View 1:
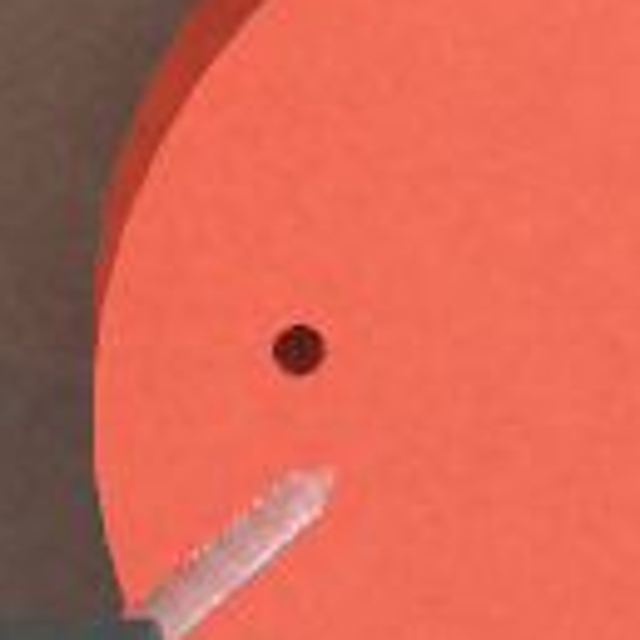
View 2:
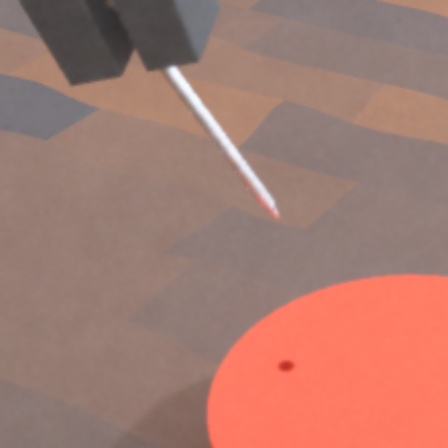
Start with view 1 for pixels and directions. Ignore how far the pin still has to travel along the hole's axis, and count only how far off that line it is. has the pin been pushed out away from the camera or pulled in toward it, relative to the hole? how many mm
pulled in toward the camera, 2.6 mm

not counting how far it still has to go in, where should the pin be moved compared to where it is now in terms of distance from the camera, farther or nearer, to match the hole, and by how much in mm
farther, 2.6 mm

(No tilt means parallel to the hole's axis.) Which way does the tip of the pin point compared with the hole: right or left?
Right

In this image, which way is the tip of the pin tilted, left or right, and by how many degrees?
Right, 29.4 degrees
